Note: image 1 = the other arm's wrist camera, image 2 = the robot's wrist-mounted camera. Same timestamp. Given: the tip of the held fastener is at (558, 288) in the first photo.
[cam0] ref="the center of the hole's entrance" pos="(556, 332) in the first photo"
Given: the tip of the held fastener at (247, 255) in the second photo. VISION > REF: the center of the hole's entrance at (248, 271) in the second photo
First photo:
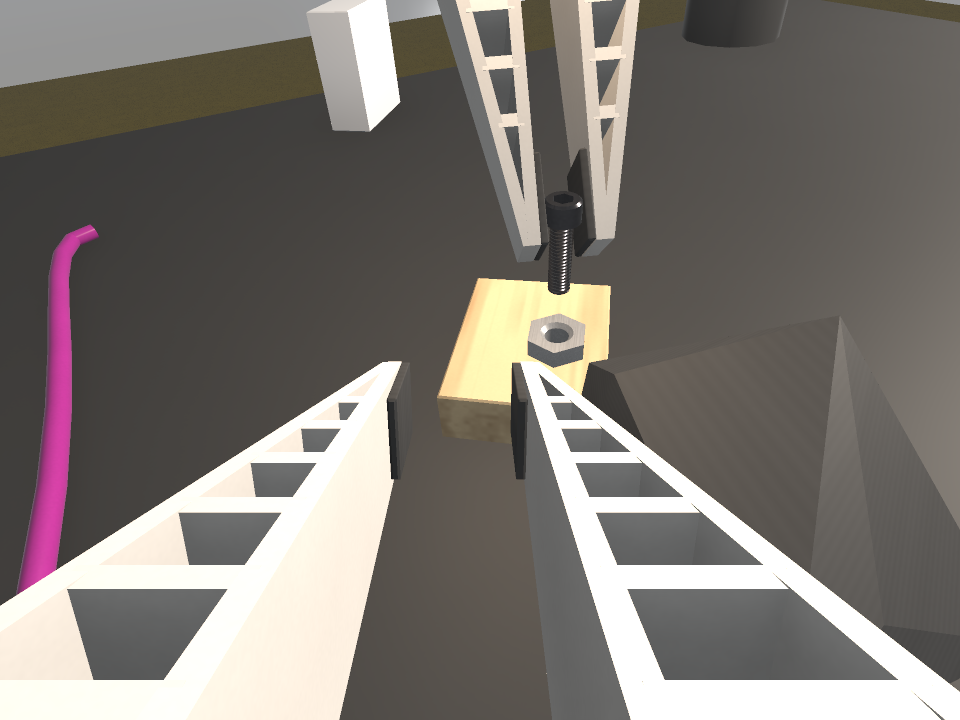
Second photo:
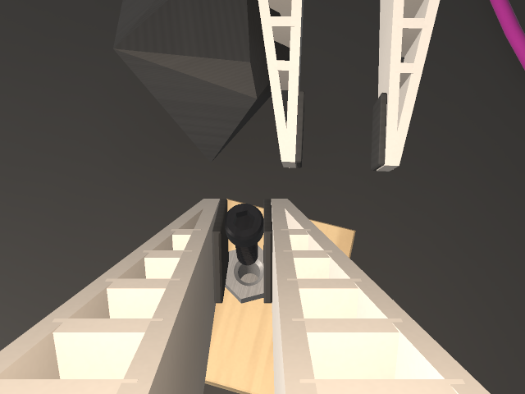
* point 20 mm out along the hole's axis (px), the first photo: (559, 272)
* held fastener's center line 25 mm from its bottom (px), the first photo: (563, 201)
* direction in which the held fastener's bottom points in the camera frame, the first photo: [0.05, 0.74, 0.67]
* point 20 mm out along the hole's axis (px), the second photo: (247, 249)
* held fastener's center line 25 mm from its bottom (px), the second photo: (244, 221)
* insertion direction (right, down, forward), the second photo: [0.00, 0.43, 0.90]
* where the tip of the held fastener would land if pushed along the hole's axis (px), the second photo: (248, 271)
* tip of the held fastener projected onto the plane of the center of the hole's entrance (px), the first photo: (556, 332)
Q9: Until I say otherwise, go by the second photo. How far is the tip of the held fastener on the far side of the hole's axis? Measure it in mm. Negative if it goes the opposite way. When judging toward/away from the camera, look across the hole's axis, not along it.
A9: -0.1
